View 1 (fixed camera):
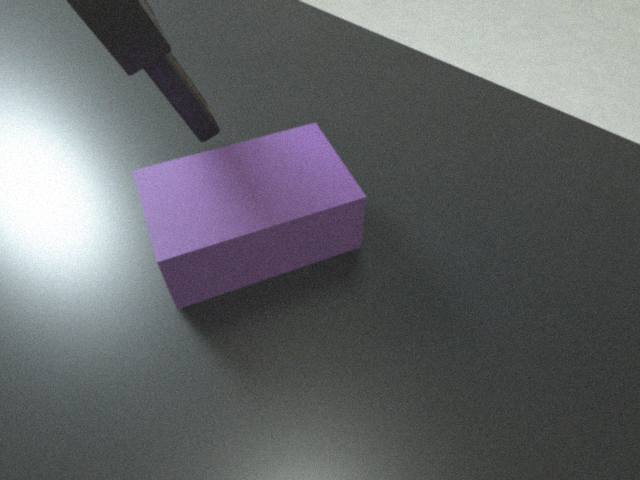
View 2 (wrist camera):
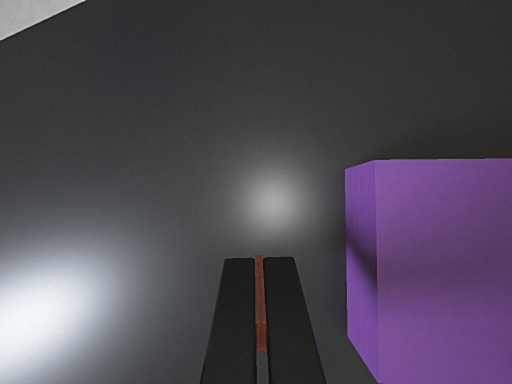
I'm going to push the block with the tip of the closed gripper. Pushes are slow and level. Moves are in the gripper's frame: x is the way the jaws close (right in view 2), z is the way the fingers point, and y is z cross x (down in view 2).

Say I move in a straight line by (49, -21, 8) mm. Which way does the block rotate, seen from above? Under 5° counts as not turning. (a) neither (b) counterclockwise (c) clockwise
c

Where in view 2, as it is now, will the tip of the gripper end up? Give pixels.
(378, 206)

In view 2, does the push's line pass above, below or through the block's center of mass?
Above it

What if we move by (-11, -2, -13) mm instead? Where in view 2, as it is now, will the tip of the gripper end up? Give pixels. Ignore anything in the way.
(228, 284)
